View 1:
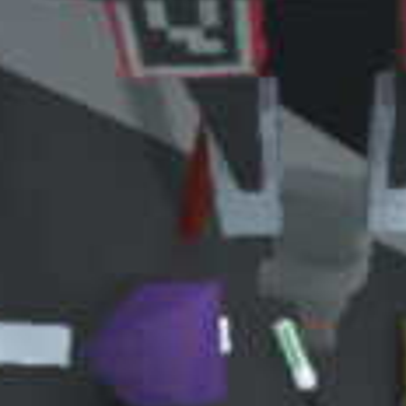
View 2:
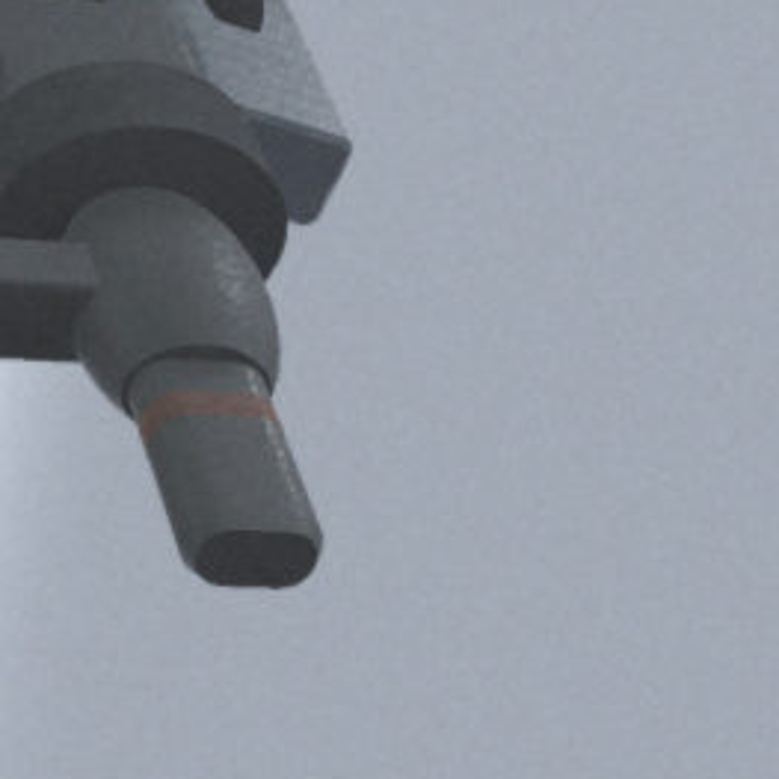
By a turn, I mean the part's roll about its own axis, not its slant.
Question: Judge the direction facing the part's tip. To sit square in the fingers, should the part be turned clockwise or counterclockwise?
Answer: Clockwise
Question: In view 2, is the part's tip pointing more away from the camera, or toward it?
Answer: Toward
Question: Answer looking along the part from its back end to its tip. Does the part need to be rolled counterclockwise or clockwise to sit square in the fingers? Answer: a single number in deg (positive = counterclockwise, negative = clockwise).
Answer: 14
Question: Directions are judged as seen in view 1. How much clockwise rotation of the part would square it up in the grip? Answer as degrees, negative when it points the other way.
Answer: -14
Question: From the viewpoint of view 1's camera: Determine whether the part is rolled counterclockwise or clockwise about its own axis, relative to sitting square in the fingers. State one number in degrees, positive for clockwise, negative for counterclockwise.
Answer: 14
